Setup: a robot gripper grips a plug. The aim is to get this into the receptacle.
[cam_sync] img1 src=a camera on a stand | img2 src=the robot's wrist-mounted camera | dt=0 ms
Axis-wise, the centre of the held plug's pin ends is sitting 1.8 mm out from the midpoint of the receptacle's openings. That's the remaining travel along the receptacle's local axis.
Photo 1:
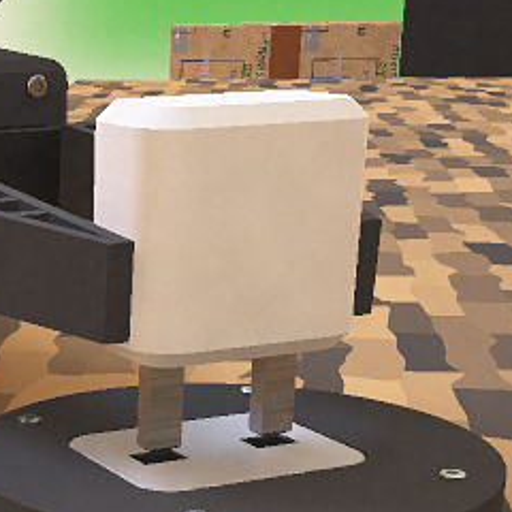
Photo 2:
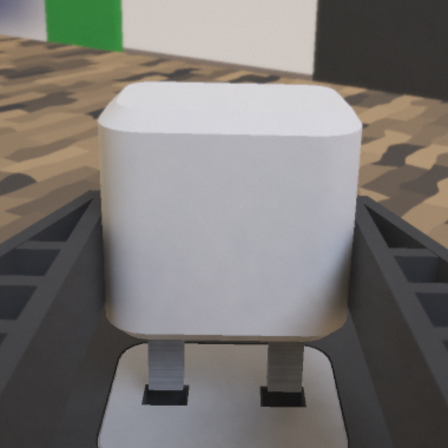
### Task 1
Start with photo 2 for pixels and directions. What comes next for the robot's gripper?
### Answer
It's lined up and straight, so slide it straight in.

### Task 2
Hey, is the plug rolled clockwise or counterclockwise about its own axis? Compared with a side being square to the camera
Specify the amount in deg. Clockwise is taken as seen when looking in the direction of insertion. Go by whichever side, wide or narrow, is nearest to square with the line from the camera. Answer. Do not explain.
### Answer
0°
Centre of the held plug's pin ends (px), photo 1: x=215, y=439
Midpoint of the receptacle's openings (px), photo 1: x=214, y=448
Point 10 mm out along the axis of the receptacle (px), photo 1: x=217, y=392
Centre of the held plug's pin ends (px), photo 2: x=225, y=386
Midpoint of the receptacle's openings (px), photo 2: x=224, y=395
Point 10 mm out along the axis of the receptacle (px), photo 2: x=225, y=349
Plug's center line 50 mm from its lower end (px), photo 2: x=230, y=131
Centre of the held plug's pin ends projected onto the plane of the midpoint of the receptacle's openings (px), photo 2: x=225, y=394
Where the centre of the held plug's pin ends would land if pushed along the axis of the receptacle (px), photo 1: x=214, y=449
